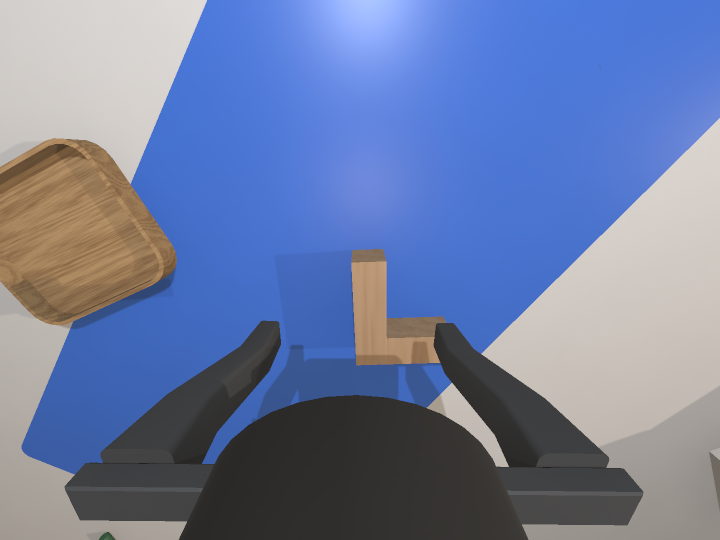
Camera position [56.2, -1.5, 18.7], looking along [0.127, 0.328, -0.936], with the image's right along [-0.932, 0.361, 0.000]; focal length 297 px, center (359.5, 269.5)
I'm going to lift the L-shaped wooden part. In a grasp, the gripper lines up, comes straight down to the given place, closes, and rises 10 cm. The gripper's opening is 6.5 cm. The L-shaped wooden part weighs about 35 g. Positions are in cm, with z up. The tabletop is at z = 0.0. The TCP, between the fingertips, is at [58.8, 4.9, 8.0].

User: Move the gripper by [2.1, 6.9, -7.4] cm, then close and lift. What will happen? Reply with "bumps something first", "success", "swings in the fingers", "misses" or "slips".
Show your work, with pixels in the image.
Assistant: Open fingertips: [321, 361] and [408, 362]
Their height above the table: 0.6 cm
Way in: clear.
Between the pads: nothing. They close 0.7 cm to the side of it.
Answer: misses
